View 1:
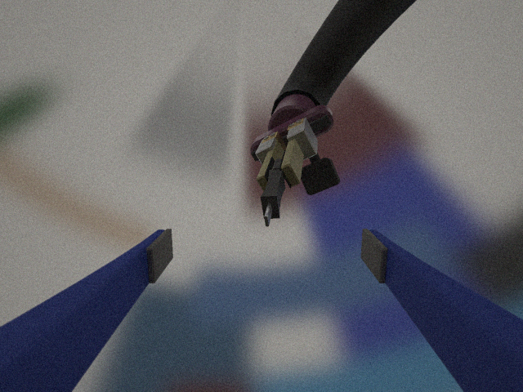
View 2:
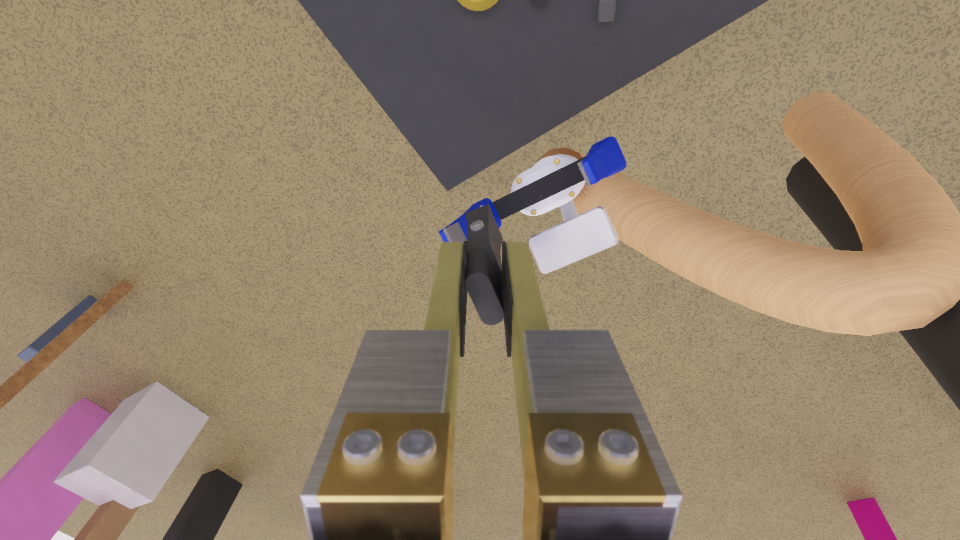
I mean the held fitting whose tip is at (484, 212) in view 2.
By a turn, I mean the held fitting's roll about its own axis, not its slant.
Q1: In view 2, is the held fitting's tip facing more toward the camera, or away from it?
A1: away

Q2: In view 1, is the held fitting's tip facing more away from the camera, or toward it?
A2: toward

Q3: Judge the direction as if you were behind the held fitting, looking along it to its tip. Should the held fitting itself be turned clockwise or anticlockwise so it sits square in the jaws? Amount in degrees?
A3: 22° clockwise
